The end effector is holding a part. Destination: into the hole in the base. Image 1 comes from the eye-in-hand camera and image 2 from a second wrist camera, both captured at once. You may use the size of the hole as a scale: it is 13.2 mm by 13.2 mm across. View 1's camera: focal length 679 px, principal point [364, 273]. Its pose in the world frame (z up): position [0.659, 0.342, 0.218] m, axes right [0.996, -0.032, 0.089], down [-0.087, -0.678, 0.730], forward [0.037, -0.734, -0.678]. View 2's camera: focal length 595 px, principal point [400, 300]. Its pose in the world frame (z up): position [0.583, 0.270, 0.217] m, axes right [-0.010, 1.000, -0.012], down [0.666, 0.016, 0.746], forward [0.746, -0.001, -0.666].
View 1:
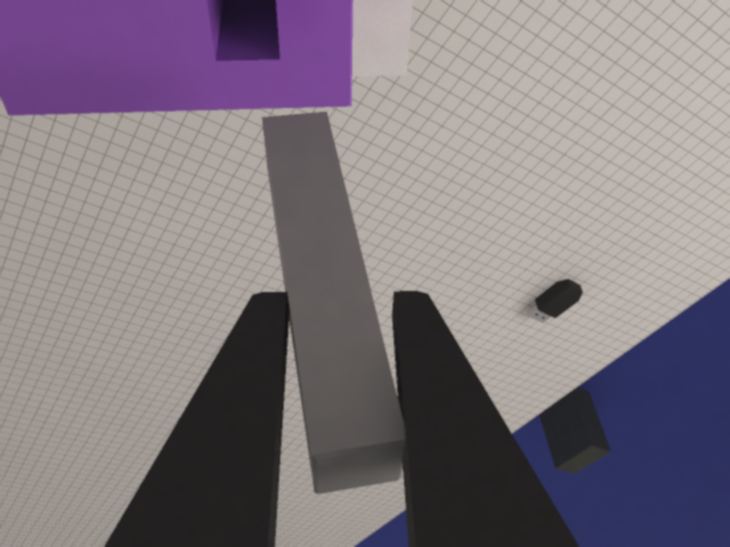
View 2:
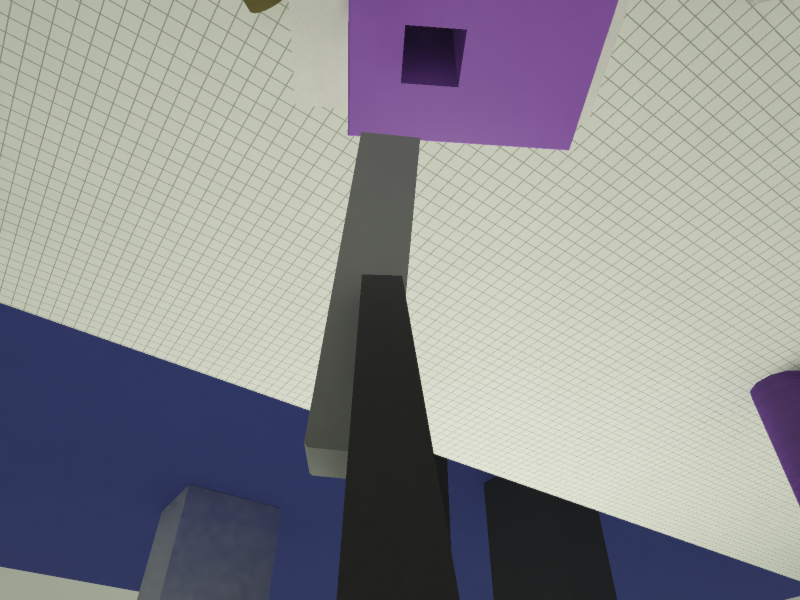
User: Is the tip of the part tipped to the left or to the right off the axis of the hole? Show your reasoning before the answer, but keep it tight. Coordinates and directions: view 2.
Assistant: Tip at [389, 156]
20 mm back along its center line: [379, 228]
If it were straight, that would be at [386, 221]
The difference has a component of 7.5 px to the left
At about 5.49 px/mm, that's 7.5 / 5.49 = 1.4 mm
Its tail end leans asin(1.4 / 20) = 4° that way, so its tip points to the right
Final answer: Right

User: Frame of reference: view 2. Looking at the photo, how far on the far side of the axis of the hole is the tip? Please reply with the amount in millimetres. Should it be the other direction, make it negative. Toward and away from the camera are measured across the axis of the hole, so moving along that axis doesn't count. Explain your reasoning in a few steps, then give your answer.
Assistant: View 2: tip at [389, 156], hole at [432, 57]
View 1: tip at [295, 138], hole at [244, 30]
Let g be the gap along the axis, d the offset away from view 2's camera, and s the offset to the right in view 2
s ≈ -9.2 mm
In view 2 it looks 17.9 mm out along the axis: 0.44 g + 0.9 d + 0.07 s = 17.9
In view 1 it looks 17.6 mm out along the axis: 0.46 g - 0.22 d - 0.86 s = 17.6
Solving: g = 25.1 mm, d = 8.4 mm
Final answer: 8.4

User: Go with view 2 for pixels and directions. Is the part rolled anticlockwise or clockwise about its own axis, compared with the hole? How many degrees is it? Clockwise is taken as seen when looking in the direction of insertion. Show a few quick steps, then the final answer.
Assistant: Across its tip, its midline runs from [363, 153] to [415, 159]
Matched to the hole, that would run from [363, 153] to [415, 159]
So it's rolled about 0°
Final answer: 0°

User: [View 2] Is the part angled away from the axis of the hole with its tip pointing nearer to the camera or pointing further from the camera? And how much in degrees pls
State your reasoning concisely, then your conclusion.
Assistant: Tip at [389, 156]
20 mm back along its center line: [379, 228]
If it were straight, that would be at [386, 221]
The difference has a component of 7.8 px further from the camera
At about 4.18 px/mm, that's 7.8 / 4.18 = 1.9 mm
Its tail end leans asin(1.9 / 20) = 5° that way, so its tip points nearer to the camera
Final answer: Nearer, 5°
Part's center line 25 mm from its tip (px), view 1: [314, 237]
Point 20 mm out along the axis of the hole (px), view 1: [241, 84]
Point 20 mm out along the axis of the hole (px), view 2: [435, 105]
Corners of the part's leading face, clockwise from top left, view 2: [363, 132], [417, 137], [413, 178], [363, 173]
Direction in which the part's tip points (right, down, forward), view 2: [0.08, -0.80, 0.59]
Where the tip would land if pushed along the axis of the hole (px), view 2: [392, 93]
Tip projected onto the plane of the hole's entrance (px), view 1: [293, 67]

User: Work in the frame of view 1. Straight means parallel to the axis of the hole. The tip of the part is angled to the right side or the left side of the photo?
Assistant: It is angled to the left side.

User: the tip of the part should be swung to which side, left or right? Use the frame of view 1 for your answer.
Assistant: right
